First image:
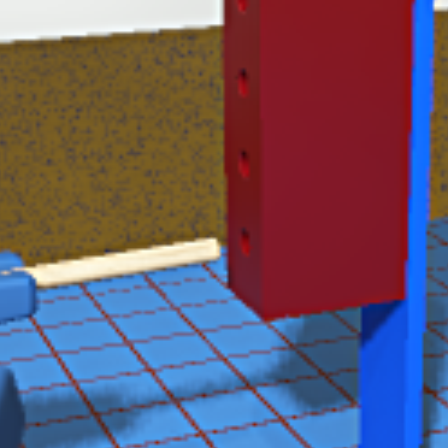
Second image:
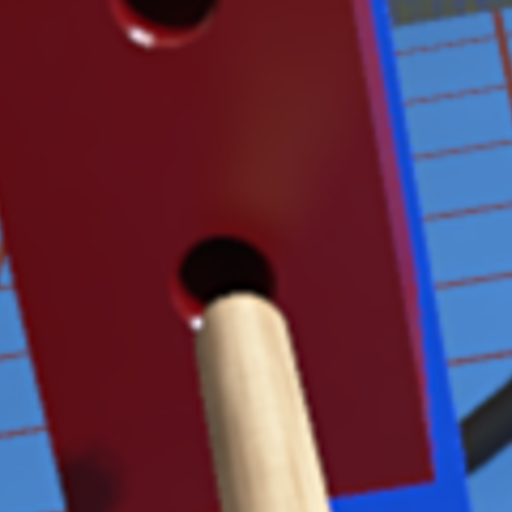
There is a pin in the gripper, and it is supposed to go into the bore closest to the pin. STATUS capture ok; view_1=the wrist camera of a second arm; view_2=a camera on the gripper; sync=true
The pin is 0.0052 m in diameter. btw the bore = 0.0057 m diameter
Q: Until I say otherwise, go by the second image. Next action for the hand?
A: Swing the pin's rear end 5° left, pivoting on its tip. Shift the pin 1 mm left. Then guide it straight in.
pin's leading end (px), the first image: (215, 249)
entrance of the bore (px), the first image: (245, 242)
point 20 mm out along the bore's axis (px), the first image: (159, 253)
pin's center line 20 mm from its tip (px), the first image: (131, 263)
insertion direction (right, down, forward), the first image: [0.93, -0.13, 0.35]
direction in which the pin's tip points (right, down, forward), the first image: [0.89, -0.15, 0.43]
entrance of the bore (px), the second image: (223, 285)
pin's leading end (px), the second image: (240, 336)
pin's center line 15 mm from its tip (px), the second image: (261, 439)
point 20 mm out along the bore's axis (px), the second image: (215, 423)
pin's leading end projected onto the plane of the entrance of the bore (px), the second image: (242, 288)
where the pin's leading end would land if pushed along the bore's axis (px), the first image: (246, 245)
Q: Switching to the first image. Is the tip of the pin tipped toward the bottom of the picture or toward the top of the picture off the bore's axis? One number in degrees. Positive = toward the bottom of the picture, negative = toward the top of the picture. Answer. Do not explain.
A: -1
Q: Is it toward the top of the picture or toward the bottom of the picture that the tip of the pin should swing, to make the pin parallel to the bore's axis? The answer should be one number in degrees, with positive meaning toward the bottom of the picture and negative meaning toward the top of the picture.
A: 1
